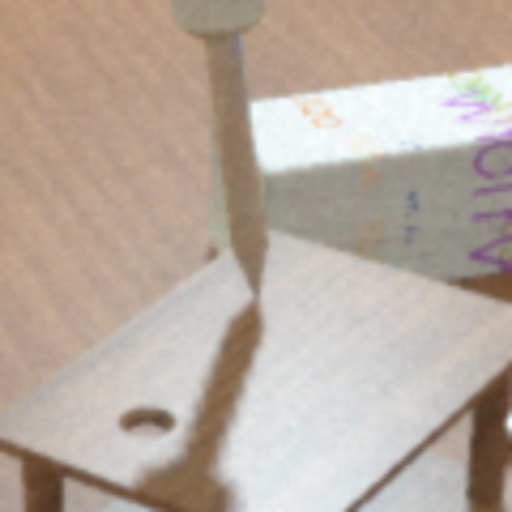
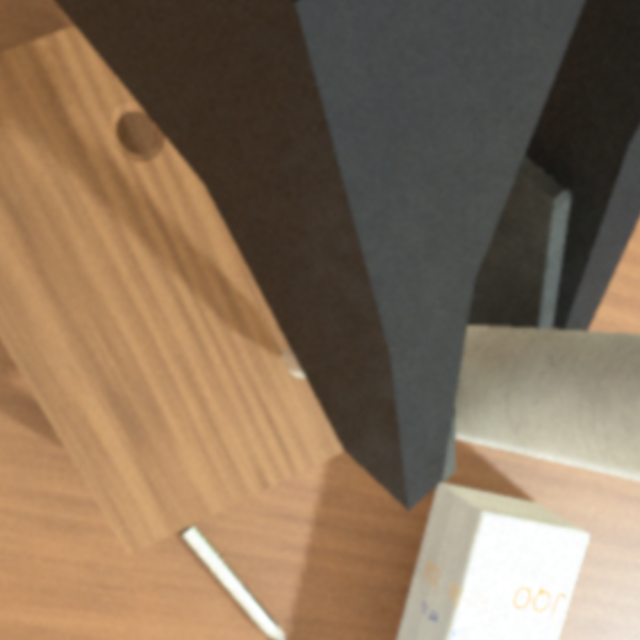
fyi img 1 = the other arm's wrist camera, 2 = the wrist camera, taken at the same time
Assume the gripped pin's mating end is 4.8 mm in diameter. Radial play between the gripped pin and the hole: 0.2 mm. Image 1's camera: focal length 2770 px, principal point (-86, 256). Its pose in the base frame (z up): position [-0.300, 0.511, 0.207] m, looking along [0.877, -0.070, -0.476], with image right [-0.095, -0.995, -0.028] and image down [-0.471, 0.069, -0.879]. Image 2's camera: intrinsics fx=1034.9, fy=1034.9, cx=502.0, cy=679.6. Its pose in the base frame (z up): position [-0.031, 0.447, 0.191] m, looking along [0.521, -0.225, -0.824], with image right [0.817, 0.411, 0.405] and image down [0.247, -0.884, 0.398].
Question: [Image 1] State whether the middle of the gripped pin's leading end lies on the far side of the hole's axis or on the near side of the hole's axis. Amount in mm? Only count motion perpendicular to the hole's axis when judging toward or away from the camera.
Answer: 31.7 mm to the far side
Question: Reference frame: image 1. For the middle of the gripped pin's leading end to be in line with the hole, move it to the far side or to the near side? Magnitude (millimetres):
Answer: 31.7 mm to the near side
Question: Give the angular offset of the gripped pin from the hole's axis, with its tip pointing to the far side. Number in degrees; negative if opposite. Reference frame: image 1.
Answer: -3
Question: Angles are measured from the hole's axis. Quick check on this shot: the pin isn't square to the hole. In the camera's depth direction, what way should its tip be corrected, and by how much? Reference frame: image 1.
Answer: Away from the camera, 3°
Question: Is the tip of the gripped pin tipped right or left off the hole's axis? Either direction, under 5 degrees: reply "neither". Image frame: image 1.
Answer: right
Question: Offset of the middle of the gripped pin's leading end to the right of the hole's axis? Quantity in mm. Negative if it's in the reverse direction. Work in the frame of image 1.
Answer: 13.3
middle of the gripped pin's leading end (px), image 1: (256, 296)
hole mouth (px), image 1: (147, 422)
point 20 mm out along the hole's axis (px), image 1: (149, 278)
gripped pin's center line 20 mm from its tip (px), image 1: (238, 156)
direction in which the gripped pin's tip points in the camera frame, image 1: [0.16, 0.90, 0.41]
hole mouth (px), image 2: (137, 132)
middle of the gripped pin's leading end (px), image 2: (282, 357)
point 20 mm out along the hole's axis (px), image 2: (156, 126)
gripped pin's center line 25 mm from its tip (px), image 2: (348, 366)
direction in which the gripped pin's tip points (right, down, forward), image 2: [-0.52, -0.30, 0.80]
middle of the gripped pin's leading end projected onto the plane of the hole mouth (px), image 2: (282, 357)
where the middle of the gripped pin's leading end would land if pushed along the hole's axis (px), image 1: (256, 297)
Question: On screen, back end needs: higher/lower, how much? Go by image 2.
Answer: Lower, 5°
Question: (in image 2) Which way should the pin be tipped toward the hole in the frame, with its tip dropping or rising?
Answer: rising
